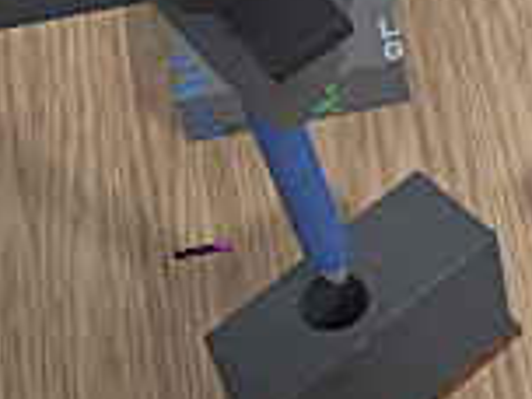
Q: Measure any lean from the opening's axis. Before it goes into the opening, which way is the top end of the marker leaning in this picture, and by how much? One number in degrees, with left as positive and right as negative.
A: 3.1°
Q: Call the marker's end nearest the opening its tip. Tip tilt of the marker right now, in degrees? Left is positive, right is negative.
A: -3.1°
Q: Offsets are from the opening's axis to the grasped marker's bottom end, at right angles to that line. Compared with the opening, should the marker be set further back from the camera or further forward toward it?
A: Further forward
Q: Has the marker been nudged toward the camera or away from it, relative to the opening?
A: Away from it
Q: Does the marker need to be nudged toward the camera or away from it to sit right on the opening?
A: Toward it
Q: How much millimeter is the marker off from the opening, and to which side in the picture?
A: 3.0 mm to the right
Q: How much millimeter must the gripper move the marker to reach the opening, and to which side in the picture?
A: 3.0 mm to the left
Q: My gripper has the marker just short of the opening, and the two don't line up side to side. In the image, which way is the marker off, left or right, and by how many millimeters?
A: Right, 3.0 mm
